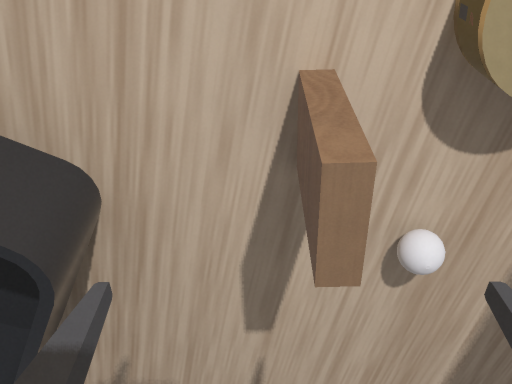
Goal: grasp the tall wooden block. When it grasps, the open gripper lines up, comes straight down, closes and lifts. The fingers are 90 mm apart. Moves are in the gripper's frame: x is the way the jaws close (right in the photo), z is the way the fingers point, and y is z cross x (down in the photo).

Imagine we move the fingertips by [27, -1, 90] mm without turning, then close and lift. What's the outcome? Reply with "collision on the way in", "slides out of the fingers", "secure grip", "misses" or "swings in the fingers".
secure grip

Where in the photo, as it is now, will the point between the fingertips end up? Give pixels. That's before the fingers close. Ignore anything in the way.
[346, 125]

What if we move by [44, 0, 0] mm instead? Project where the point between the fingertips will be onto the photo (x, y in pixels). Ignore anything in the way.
[480, 287]

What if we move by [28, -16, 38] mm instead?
[388, 154]

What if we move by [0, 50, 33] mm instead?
[284, 322]

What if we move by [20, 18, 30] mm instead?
[352, 260]

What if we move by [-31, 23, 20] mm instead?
[188, 294]

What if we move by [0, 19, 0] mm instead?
[295, 341]

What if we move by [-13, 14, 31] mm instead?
[247, 248]
